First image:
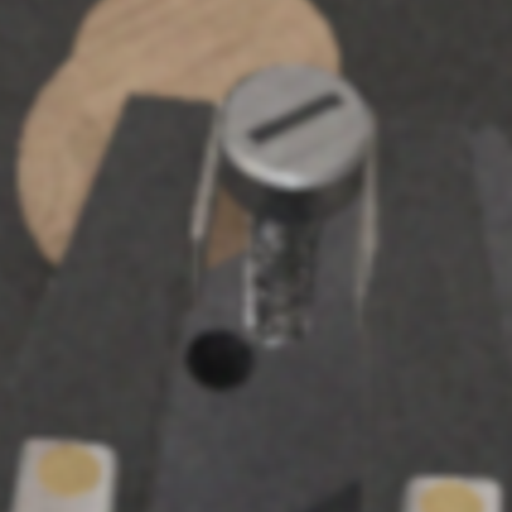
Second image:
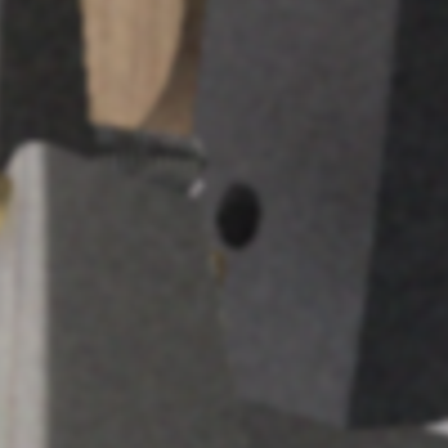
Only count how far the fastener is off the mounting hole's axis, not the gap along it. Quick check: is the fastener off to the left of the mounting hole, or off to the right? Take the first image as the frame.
It's off to the right.

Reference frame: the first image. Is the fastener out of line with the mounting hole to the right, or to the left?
right

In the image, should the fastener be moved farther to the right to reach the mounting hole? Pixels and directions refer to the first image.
No

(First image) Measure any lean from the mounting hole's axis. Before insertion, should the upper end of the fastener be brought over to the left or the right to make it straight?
right

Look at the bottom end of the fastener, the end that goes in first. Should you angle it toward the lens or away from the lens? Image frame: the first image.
away

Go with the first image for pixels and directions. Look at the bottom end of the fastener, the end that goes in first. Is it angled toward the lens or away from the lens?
toward

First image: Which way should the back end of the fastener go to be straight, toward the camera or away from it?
Toward the camera, by 2°.
